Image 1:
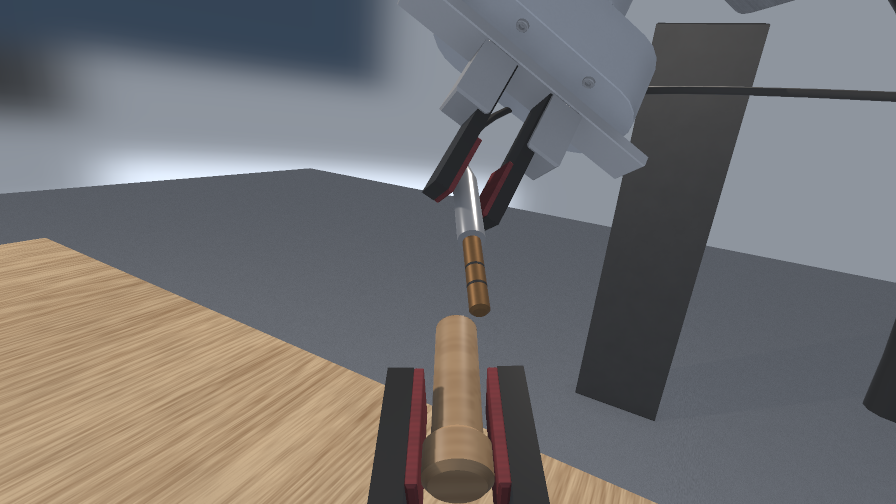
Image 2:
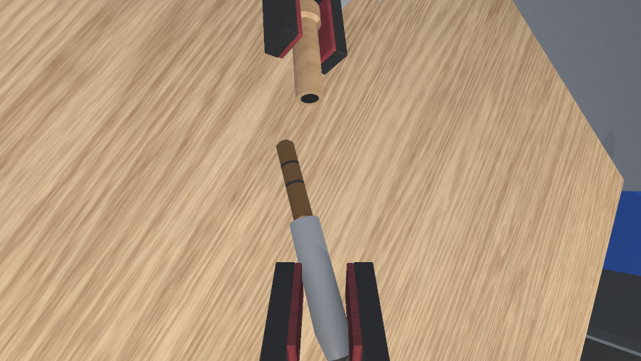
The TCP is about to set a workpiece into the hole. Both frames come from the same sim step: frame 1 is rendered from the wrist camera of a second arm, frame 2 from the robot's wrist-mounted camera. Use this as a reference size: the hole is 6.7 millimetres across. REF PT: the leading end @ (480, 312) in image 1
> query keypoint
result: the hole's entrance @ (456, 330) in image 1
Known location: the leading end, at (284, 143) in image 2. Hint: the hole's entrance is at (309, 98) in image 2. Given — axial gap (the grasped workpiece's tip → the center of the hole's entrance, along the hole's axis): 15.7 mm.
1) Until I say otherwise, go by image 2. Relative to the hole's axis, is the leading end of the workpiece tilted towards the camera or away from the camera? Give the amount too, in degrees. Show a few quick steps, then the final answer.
If it were straight, the workpiece would be seen about 68° from end-on
It's seen about 58° from end-on
Its tail end leans 68 - 58 = 10° towards the camera, so its leading end points away from the camera
Answer: 10° away

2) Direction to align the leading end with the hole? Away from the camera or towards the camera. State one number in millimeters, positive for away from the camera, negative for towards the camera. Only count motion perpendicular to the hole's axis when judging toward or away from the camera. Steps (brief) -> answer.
Image 2: leading end at (284, 143), hole at (309, 98)
Image 1: leading end at (480, 312), hole at (456, 330)
Let g be the gap along the axis, d the offset away from image 2's camera, and s the offset to the right in image 2
s ≈ -10.1 mm
In image 2 it looks 14.7 mm out along the axis: 0.87 g + 0.5 d + 0.02 s = 14.7
In image 1 it looks 5.1 mm out along the axis: 0.68 g - 0.61 d + 0.4 s = 5.1
Solving: g = 15.7 mm, d = 2.5 mm
Answer: -2.5

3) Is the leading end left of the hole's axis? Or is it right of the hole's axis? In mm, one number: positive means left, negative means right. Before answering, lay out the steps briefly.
Leading end at (284, 143), hole at (309, 98)
Gap along the axis ≈ 15.7 mm
Pushed straight in, it lands at (282, 103)
Its miss has a component of 27.6 px left
Scale that way ≈ 2.73 px/mm
Offset = 27.6 / 2.73 = 10.1 mm
Answer: 10.1

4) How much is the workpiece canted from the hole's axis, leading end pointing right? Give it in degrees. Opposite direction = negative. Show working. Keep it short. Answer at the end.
Leading end at (284, 143)
50 mm back along its center line: (320, 285)
If it were straight, that would be at (291, 291)
The difference has a component of 29.0 px right
At about 3.3 px/mm, that's 29.0 / 3.3 = 8.8 mm
Its tail end leans asin(8.8 / 50) = 10° that way, so its leading end points left
Answer: -10
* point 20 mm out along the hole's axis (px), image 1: (455, 282)
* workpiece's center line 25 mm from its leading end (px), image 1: (472, 250)
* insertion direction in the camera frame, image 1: [-0.01, 0.54, -0.84]
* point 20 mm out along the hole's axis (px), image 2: (313, 150)
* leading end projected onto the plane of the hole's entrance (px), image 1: (483, 352)

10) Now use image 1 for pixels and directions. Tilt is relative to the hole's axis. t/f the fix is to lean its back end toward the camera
false
